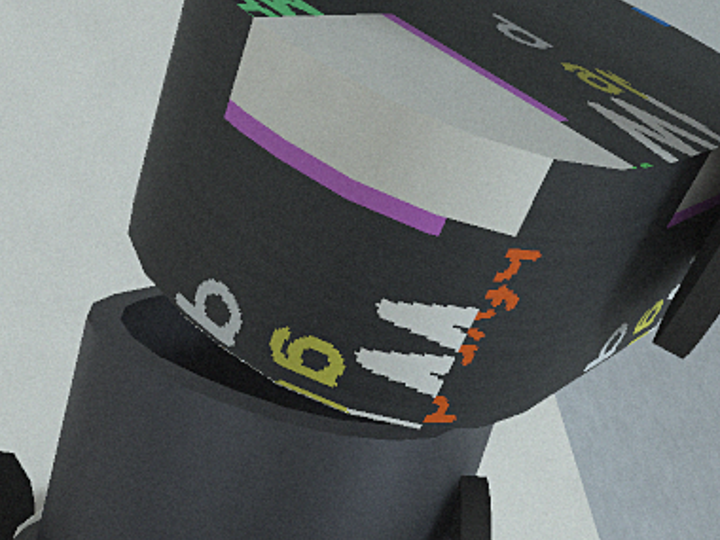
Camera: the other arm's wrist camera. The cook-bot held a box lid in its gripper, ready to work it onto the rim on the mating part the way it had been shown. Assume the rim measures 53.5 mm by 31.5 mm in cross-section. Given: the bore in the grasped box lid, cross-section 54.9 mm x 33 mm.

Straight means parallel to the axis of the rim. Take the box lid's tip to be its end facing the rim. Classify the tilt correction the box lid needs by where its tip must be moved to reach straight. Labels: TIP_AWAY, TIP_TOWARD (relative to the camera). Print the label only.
TIP_TOWARD
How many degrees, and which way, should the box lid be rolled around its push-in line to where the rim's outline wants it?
14.2° counterclockwise.
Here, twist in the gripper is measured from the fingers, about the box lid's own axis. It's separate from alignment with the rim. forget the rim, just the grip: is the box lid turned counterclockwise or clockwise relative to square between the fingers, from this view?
clockwise
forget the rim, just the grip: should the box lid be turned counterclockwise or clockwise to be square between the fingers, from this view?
counterclockwise
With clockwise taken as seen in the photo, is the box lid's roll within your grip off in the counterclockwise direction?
No
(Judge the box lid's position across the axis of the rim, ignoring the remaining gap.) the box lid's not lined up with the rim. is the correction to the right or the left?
to the left
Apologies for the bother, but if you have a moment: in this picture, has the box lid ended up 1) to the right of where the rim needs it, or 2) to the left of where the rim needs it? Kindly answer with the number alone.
1
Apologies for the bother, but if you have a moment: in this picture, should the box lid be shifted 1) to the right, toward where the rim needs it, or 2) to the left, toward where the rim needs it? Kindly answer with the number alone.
2
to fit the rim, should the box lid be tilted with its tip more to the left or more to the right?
right
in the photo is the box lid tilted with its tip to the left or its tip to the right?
left
